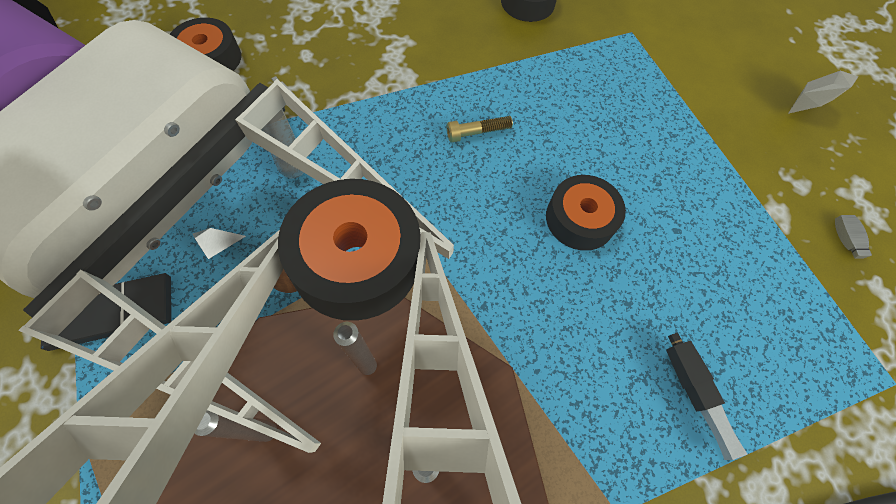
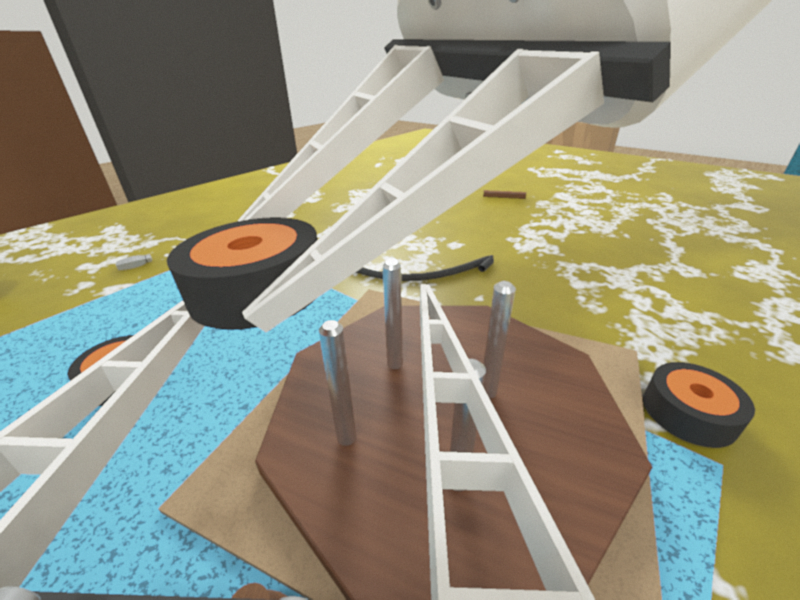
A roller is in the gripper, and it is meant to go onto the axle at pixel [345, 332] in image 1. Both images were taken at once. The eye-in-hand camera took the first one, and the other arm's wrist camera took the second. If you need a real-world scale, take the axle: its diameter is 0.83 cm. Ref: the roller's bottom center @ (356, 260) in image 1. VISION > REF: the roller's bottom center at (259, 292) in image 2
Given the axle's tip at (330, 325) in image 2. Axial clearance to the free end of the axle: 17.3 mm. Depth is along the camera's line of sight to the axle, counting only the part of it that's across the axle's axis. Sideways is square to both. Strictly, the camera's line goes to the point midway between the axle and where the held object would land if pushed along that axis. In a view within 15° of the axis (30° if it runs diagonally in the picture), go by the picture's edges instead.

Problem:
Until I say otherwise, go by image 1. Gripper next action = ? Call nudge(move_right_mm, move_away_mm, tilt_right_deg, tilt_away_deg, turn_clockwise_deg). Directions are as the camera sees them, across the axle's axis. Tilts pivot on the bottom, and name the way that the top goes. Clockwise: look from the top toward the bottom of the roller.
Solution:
nudge(-13.4, -14.0, -3, 0, 0)

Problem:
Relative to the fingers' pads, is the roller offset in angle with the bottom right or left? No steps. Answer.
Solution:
Left

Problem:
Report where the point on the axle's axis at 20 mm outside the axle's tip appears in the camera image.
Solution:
(333, 315)

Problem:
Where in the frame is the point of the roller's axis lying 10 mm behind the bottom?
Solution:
(352, 246)

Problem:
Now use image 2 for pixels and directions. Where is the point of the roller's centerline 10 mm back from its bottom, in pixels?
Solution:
(251, 262)

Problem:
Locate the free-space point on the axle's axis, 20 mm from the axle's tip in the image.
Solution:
(322, 274)

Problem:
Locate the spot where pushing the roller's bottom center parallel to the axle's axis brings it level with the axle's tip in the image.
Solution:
(271, 336)

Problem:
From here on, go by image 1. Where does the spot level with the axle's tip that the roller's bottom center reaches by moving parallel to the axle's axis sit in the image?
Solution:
(363, 280)
